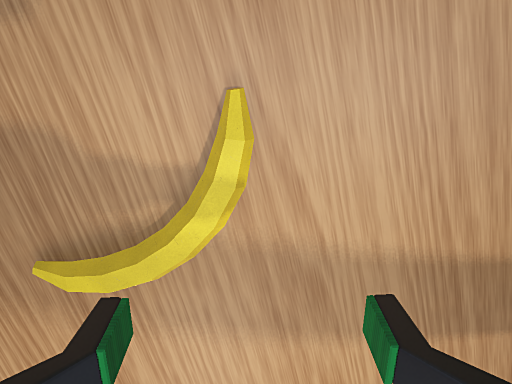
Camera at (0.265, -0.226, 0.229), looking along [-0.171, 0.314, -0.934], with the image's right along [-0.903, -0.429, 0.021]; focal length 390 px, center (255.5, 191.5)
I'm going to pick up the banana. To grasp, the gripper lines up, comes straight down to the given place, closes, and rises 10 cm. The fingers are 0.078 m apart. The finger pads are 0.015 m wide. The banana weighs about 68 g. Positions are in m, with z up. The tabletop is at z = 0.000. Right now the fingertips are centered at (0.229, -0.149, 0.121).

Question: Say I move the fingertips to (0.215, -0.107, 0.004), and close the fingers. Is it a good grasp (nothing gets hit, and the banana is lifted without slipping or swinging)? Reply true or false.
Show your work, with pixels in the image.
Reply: Open fingertips: (179, 254) and (298, 253)
Their height above the table: 0.004 m
Way in: a finger hits the banana at (172, 259).
Answer: false
